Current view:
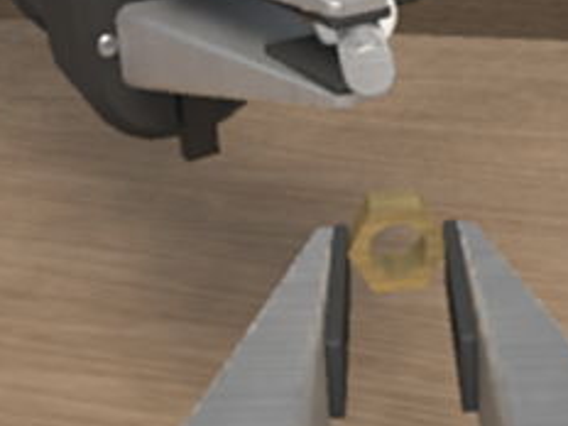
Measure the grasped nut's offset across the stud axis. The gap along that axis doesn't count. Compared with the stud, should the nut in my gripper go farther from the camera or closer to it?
It should go closer to the camera.
